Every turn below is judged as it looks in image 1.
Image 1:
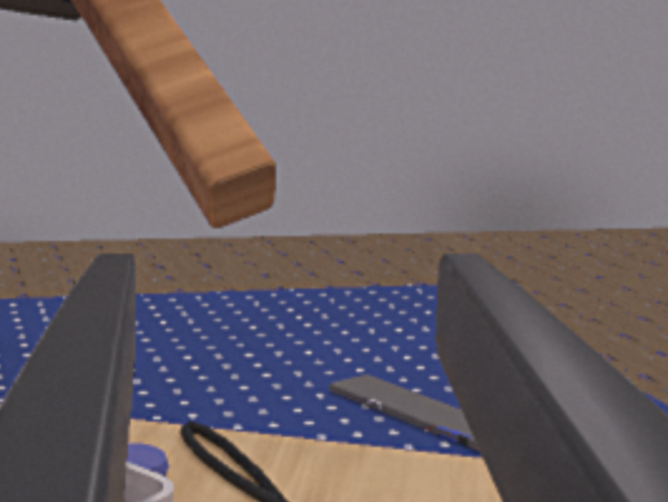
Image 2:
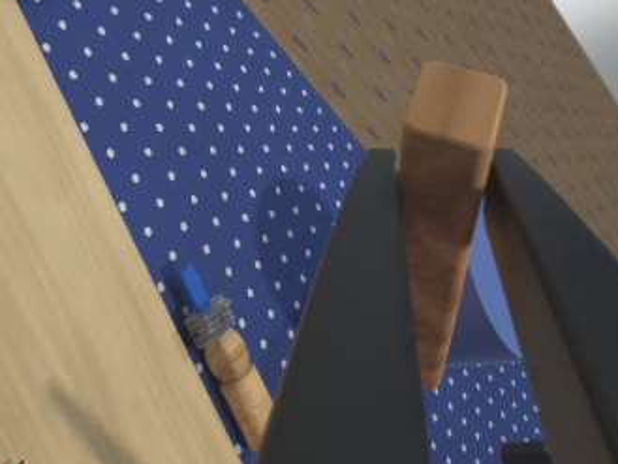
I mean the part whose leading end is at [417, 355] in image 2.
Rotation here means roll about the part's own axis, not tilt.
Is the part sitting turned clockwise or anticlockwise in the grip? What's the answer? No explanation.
anticlockwise
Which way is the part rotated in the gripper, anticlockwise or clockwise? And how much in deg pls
anticlockwise, 18°
